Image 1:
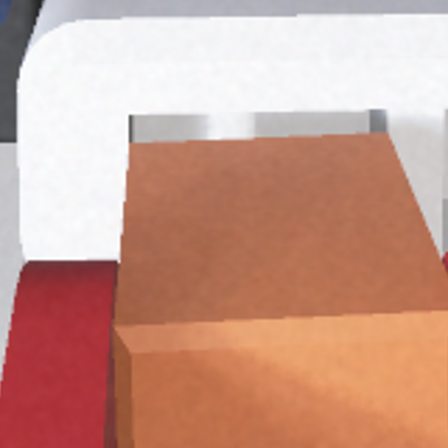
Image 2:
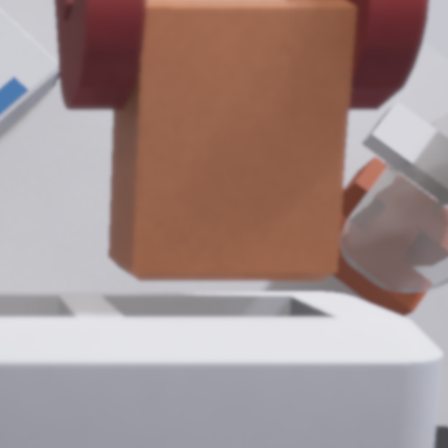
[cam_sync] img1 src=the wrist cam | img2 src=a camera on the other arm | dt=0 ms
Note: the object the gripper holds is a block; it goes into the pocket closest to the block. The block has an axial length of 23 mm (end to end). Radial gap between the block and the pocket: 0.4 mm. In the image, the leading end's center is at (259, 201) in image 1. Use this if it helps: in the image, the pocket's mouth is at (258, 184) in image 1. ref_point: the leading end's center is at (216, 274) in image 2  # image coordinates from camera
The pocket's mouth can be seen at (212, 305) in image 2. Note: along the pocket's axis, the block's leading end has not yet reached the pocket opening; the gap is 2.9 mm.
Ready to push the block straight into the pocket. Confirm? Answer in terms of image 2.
Yes. It's lined up and straight, so guide it straight in.

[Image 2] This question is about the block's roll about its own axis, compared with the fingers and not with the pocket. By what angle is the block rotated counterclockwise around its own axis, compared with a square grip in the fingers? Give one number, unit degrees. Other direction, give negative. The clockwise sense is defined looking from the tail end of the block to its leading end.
1
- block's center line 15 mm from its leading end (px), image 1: (278, 326)
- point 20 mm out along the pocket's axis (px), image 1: (283, 351)
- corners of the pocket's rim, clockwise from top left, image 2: (100, 295), (291, 295), (337, 317), (123, 317)
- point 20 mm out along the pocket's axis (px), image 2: (224, 77)
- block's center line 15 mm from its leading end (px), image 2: (225, 102)
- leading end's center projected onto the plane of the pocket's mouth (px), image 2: (214, 306)
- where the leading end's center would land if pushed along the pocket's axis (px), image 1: (257, 182)

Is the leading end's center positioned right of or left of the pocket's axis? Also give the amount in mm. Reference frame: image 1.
0.1 mm left
